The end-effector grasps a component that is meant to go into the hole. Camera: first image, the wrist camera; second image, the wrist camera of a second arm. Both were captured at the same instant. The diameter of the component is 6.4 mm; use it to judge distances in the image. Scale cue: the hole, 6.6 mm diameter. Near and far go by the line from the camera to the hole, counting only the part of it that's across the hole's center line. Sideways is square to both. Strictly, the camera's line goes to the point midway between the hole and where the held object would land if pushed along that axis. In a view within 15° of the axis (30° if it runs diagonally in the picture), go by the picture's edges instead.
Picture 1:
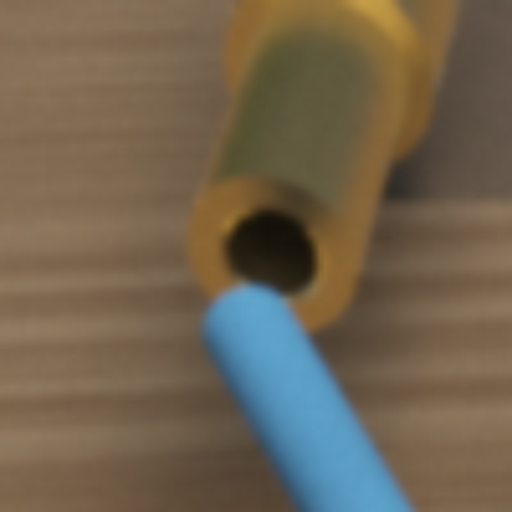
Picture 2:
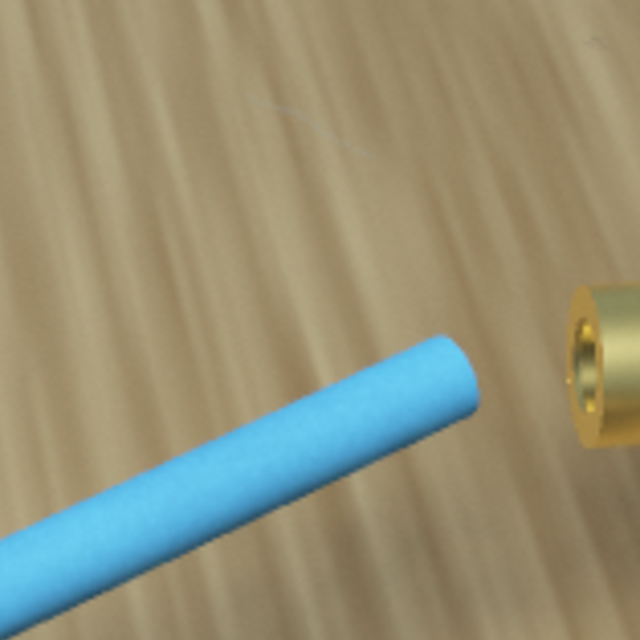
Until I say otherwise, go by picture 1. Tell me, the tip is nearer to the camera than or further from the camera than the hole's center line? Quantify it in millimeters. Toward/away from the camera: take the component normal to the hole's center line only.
0.0 mm
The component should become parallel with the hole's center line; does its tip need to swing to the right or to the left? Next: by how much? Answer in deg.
right, 24°
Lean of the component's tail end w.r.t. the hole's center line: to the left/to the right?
right
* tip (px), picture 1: [248, 331]
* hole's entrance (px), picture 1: [272, 256]
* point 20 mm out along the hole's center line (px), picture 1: [222, 414]
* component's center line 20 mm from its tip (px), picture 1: [338, 484]
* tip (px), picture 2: [453, 376]
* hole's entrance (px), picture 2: [584, 367]
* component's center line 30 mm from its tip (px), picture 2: [99, 544]
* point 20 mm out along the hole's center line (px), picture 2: [314, 385]
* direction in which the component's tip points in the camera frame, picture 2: [0.85, -0.43, 0.30]
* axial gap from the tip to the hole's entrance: 9.8 mm
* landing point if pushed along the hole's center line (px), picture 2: [584, 367]
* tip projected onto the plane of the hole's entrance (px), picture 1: [272, 257]
